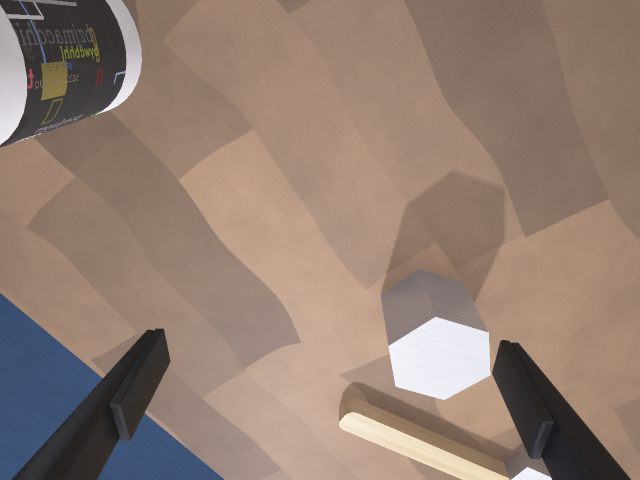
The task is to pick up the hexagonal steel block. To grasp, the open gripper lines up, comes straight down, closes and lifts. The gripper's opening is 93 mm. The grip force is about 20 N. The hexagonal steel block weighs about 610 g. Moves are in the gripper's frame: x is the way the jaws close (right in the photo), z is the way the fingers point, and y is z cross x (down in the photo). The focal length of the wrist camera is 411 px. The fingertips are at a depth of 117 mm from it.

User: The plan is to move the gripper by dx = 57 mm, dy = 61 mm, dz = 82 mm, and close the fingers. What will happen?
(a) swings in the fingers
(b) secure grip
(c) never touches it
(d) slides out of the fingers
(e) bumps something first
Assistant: b

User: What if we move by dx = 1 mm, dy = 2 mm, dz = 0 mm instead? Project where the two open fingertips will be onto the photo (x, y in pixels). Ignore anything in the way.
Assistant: [170, 349] and [496, 361]

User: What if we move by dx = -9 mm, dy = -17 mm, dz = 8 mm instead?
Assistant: [137, 278] and [463, 288]

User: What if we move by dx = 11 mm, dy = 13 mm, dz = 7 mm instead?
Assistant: [216, 363] and [515, 374]
